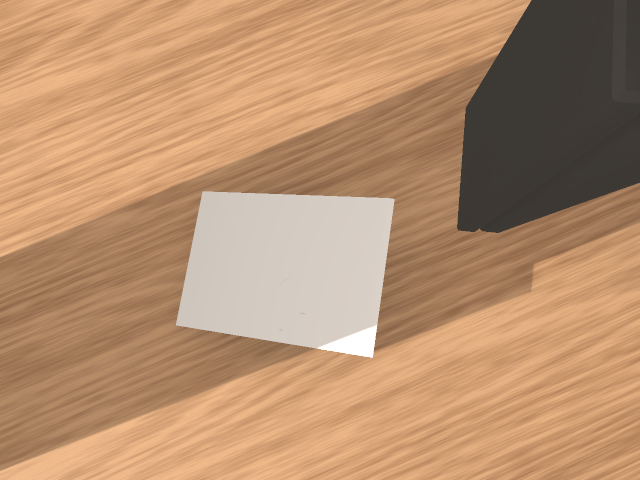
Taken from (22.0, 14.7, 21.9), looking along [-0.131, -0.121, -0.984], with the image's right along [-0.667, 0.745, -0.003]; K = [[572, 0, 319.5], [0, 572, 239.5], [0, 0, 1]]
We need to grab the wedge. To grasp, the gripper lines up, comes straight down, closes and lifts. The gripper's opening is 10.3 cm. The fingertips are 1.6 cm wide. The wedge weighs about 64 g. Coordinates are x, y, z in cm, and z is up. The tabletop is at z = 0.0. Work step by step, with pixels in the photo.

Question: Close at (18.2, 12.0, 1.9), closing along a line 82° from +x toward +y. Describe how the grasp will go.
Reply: Open fingertips: (246, 108) and (431, 323)
Their height above the table: 1.9 cm
Way in: clear.
The fingers overlap it by 1.5 cm from their tips.
They meet a corner or a slope.
That's too steep for friction to hold.
Answer: It slips out as the fingers close.
